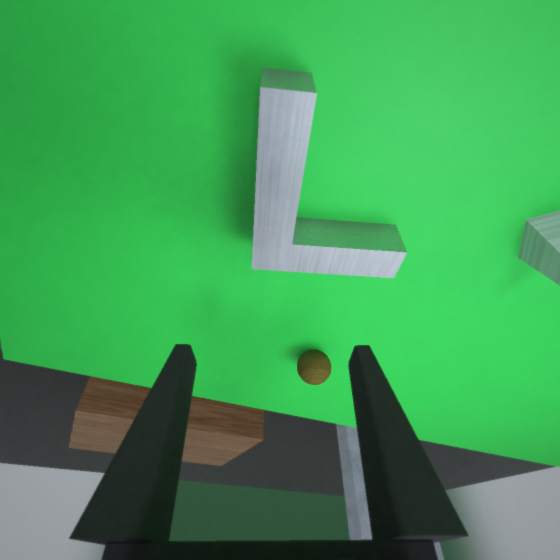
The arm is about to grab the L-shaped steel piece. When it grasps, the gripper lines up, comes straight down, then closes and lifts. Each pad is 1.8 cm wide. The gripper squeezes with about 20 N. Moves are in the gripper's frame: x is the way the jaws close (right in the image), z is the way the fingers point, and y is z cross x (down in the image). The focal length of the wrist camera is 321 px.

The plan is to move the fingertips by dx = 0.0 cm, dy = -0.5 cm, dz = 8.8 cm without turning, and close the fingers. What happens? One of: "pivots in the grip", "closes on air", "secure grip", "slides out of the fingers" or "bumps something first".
secure grip

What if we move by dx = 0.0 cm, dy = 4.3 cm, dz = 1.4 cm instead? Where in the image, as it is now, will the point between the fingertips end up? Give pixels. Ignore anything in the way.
(272, 369)

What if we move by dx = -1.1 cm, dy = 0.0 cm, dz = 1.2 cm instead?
(247, 328)
